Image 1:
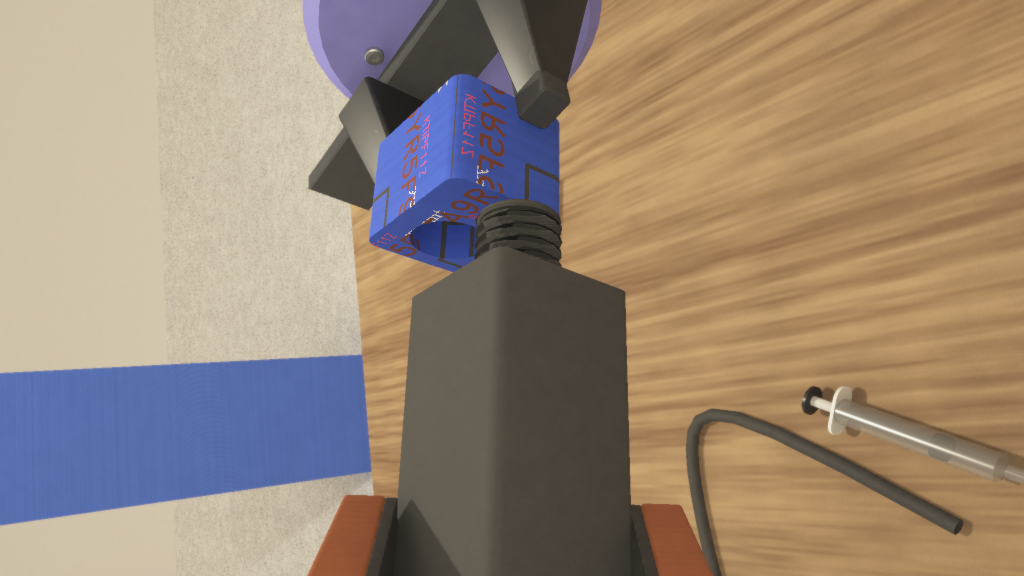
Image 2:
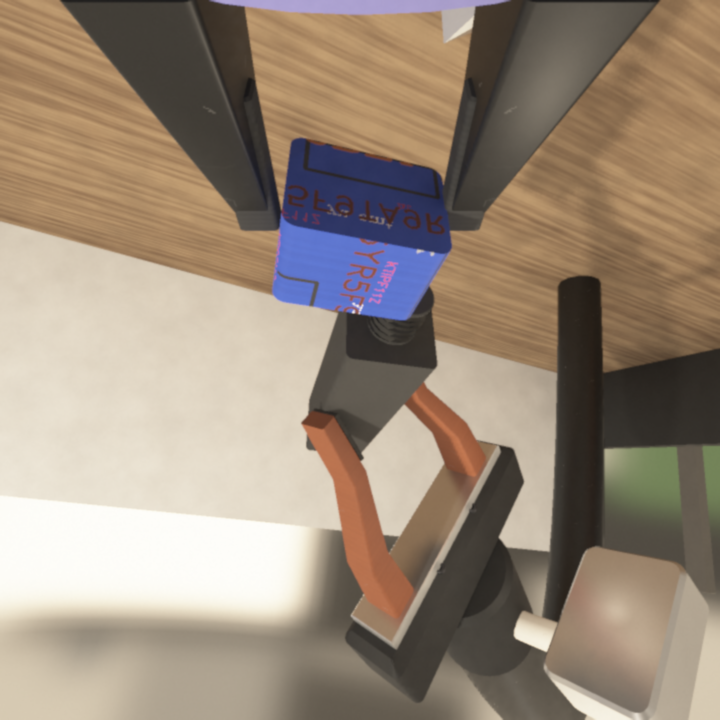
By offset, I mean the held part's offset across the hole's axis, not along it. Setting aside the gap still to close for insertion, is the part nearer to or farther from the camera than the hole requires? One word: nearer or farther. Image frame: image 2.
farther
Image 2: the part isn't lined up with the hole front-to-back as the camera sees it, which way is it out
back, away from the camera
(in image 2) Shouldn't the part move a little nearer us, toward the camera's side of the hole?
Yes
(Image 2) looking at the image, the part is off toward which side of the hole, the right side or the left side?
the right side
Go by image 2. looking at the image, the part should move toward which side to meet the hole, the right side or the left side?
the left side
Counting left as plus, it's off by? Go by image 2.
-22 mm
